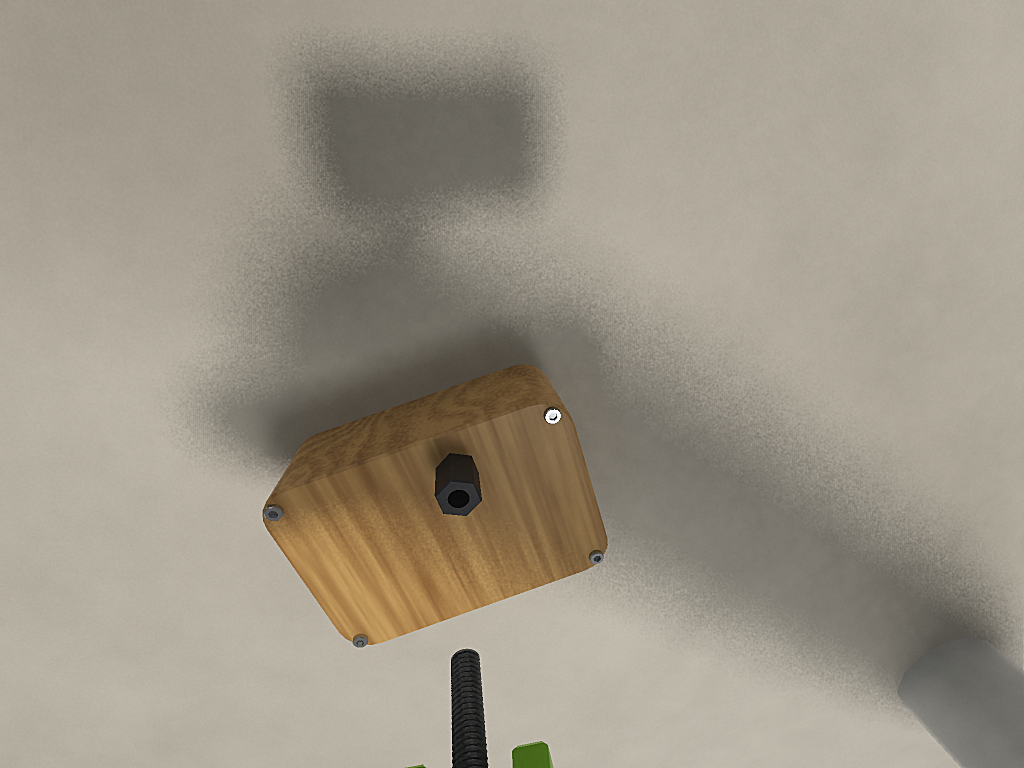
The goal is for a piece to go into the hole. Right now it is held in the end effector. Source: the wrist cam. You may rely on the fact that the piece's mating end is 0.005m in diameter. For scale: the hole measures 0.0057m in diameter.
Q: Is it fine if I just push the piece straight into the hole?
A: Yes. It's lined up and straight, so push it straight in.
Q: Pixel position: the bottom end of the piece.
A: (465, 658)
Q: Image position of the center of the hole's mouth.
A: (458, 499)
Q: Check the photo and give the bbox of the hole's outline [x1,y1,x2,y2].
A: [447, 489, 469, 508]
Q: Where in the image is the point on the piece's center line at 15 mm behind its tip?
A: (470, 761)
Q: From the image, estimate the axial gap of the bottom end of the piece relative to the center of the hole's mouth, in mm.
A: 44.2 mm
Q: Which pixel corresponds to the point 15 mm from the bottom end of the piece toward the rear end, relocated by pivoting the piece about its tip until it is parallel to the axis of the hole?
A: (469, 761)
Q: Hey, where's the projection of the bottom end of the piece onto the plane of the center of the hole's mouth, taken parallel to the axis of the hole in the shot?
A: (458, 498)
